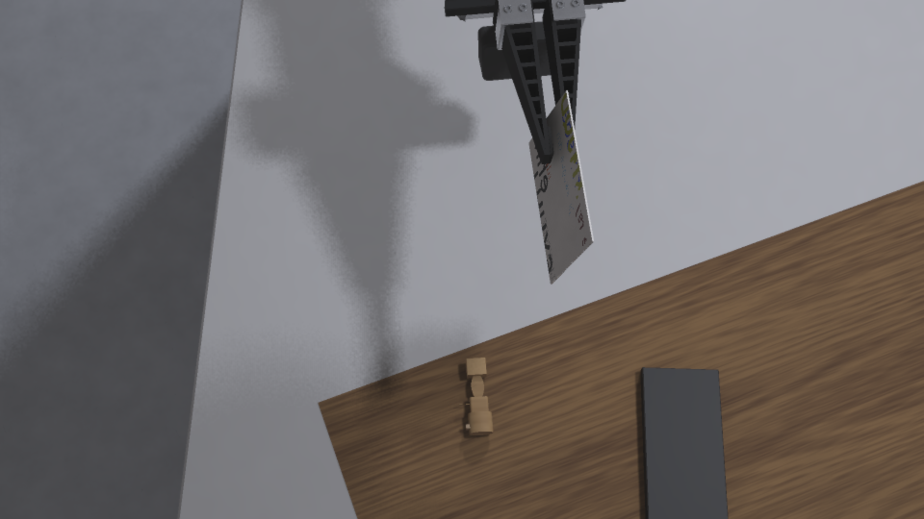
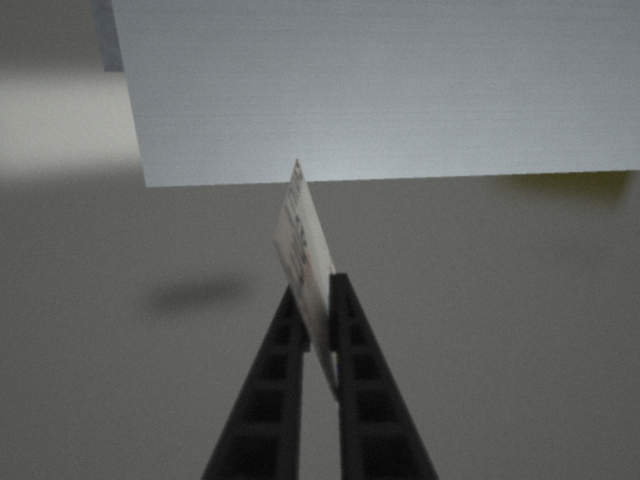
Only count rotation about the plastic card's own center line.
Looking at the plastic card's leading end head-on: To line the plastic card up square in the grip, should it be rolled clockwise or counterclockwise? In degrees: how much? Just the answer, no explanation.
counterclockwise, 17°

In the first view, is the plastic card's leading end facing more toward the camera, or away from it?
toward

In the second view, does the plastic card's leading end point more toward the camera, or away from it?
away

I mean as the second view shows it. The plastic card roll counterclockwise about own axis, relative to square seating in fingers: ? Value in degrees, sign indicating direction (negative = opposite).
17
